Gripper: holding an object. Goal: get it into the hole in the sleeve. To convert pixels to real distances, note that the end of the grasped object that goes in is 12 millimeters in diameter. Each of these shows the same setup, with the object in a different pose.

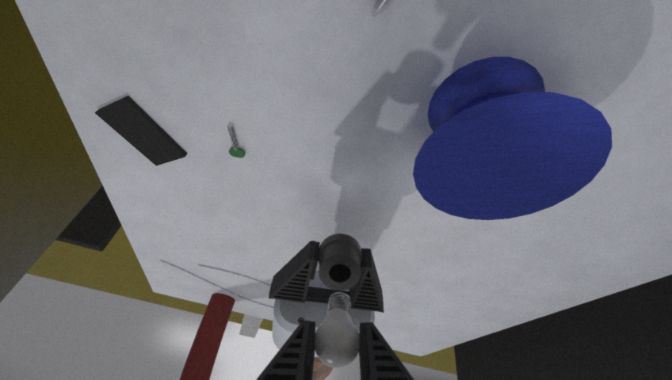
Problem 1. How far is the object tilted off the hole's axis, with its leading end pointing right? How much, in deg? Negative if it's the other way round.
2.4
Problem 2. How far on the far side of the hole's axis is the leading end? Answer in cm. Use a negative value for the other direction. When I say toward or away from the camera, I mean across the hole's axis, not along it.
0.57
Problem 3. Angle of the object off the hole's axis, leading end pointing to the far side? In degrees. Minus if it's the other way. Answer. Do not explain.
-3.8
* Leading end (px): [339, 300]
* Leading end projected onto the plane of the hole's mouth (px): [340, 281]
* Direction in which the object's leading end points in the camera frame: [0.06, -0.40, 0.91]

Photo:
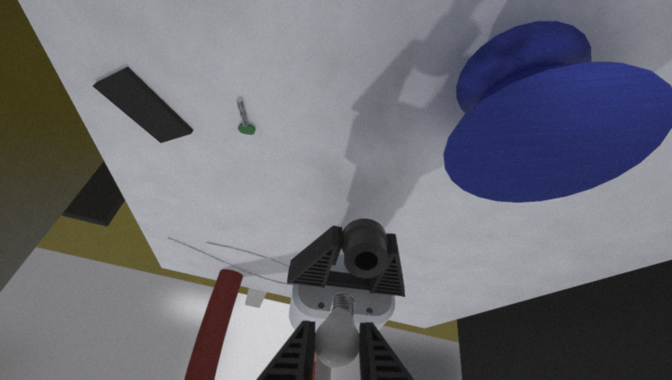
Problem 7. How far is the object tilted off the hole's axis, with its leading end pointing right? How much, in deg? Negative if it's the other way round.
7.6
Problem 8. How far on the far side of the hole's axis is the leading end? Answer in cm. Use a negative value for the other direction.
1.55
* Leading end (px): [344, 299]
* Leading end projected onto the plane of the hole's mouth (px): [344, 284]
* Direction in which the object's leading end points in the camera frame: [0.15, -0.42, 0.89]

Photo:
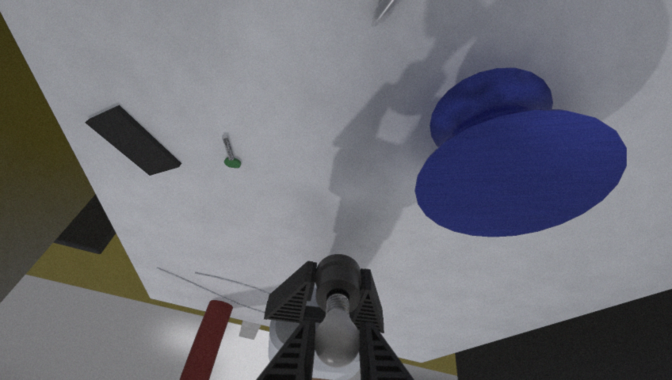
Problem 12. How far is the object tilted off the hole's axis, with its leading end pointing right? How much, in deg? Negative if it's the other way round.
0.0
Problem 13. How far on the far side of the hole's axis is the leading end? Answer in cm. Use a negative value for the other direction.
0.00
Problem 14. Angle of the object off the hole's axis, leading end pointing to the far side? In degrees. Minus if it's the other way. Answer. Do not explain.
0.0
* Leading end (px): [337, 302]
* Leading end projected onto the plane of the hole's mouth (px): [337, 297]
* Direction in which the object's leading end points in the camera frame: [0.02, -0.34, 0.94]

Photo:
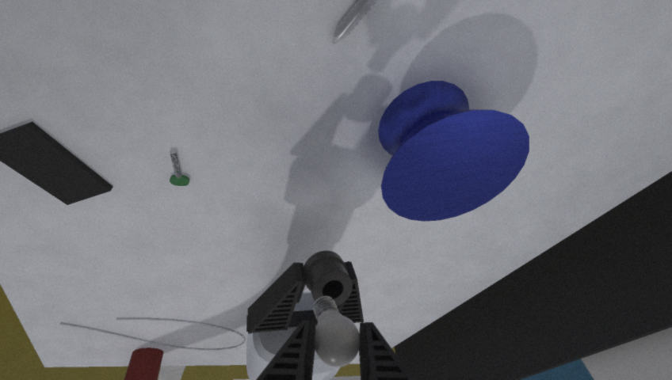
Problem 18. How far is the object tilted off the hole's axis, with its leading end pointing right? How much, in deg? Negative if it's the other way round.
0.0
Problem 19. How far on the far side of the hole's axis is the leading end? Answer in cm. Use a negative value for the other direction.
-0.31
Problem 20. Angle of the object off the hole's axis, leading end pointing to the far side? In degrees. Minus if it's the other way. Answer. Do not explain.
0.0
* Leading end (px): [323, 305]
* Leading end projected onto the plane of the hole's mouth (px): [318, 291]
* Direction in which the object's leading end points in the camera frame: [-0.28, -0.27, 0.92]

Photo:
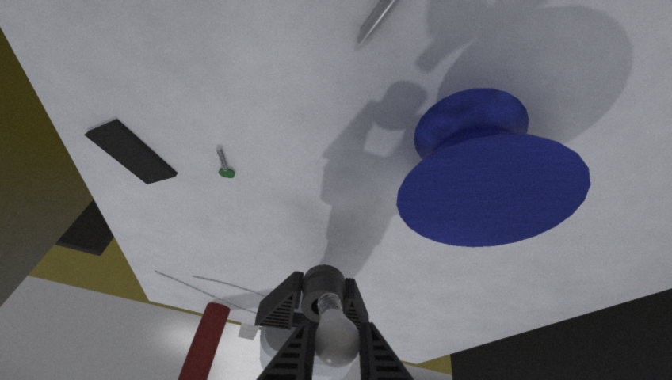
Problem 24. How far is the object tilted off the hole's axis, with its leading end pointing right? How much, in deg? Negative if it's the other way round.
-11.5
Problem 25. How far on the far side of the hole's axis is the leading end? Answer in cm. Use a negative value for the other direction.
-1.30
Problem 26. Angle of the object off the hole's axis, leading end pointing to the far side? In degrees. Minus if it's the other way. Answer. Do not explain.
-1.9
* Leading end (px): [328, 301]
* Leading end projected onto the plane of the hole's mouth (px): [329, 288]
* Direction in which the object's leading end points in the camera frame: [-0.18, -0.38, 0.91]

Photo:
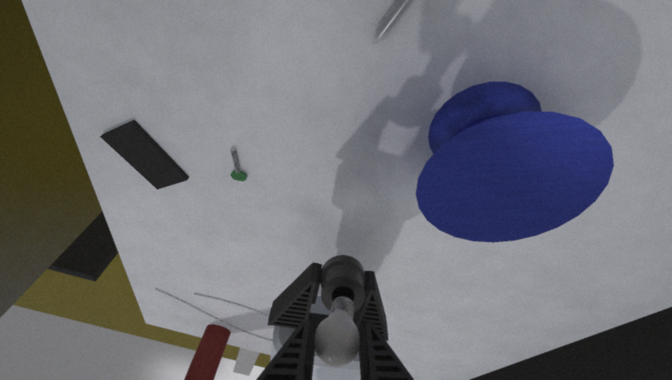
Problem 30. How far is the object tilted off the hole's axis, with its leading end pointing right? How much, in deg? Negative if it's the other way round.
6.7
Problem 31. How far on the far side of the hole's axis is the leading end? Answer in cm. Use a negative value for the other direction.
0.18
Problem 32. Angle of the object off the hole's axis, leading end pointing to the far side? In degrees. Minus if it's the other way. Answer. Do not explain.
0.0
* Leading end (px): [343, 305]
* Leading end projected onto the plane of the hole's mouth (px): [343, 298]
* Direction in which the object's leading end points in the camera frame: [0.13, -0.25, 0.96]

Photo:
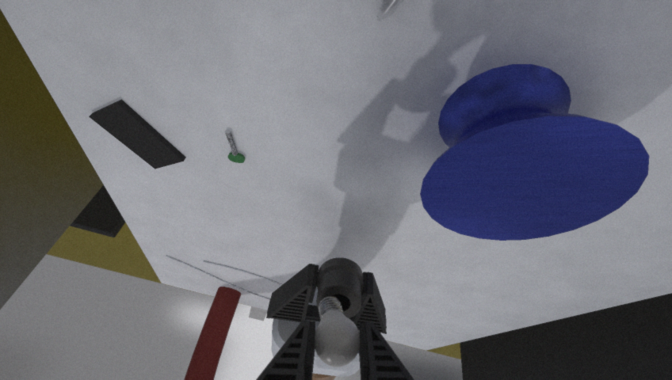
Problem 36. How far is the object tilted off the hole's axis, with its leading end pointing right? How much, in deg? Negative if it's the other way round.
-11.6
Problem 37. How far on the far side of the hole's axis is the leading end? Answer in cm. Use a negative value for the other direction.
0.05
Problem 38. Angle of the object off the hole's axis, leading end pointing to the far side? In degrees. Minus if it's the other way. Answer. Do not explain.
8.9
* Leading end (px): [329, 305]
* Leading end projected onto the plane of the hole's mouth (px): [329, 303]
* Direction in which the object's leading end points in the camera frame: [-0.16, -0.25, 0.95]

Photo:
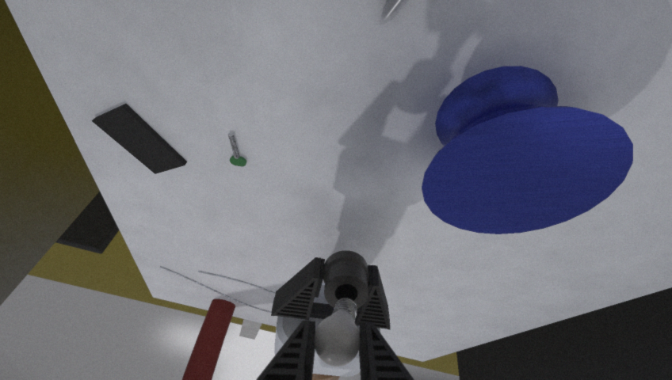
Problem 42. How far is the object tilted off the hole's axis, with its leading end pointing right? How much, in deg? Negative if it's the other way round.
10.2
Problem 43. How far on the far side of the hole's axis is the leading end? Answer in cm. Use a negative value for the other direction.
0.40
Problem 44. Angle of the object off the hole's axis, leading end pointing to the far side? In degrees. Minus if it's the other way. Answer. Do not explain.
8.3
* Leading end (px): [346, 307]
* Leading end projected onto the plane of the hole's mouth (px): [346, 299]
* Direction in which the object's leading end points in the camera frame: [0.20, -0.20, 0.96]
